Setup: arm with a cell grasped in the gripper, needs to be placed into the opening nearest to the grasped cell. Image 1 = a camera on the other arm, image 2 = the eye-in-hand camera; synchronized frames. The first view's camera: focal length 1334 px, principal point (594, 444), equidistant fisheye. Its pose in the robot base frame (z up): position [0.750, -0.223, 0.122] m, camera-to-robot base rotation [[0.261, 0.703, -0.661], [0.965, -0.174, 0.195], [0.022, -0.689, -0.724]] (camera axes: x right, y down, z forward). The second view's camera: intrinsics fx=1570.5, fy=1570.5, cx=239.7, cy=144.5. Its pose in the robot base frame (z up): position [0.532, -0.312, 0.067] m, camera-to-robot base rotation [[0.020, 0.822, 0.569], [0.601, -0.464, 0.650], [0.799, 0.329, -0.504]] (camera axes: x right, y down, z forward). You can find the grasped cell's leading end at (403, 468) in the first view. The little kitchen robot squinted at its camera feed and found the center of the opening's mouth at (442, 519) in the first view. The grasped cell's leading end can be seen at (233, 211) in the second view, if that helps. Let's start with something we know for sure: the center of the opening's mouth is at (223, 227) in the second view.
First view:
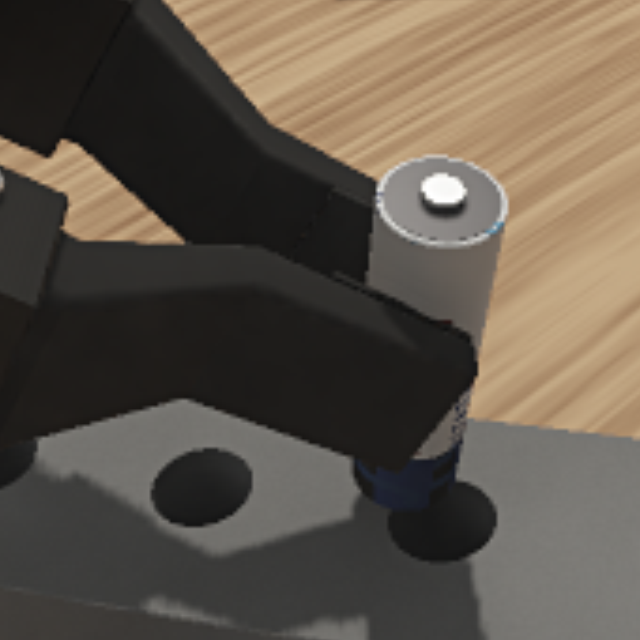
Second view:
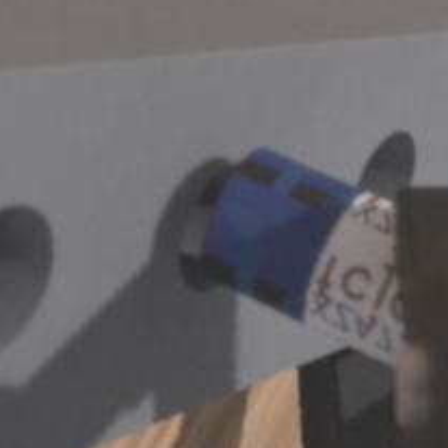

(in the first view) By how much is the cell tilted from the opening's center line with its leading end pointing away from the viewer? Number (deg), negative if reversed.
8
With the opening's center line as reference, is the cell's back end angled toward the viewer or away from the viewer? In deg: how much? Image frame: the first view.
8° toward
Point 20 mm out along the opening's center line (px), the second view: (383, 298)
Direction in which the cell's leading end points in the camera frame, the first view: [-0.19, 0.59, 0.78]
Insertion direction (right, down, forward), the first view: [-0.02, 0.69, 0.72]
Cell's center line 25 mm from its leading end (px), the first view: (420, 349)
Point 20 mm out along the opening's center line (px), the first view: (432, 415)
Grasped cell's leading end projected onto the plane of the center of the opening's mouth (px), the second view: (199, 196)
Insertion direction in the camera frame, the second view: [-0.80, -0.33, 0.50]
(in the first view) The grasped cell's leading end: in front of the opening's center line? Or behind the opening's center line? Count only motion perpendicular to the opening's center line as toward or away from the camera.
Behind
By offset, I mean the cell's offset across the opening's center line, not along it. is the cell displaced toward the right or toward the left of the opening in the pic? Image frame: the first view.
toward the left
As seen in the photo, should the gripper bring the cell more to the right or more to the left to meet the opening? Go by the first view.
It should bring it more to the right.
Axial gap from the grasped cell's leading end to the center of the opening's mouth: 4.4 mm
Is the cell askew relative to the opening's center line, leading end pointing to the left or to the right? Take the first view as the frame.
Left
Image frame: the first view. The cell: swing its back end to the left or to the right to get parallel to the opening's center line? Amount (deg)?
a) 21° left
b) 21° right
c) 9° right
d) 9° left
d
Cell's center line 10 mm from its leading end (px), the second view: (321, 251)
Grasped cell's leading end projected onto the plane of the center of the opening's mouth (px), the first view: (406, 490)
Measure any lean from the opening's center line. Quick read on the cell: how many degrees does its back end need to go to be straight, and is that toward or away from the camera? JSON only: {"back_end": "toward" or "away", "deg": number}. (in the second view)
{"back_end": "toward", "deg": 12}
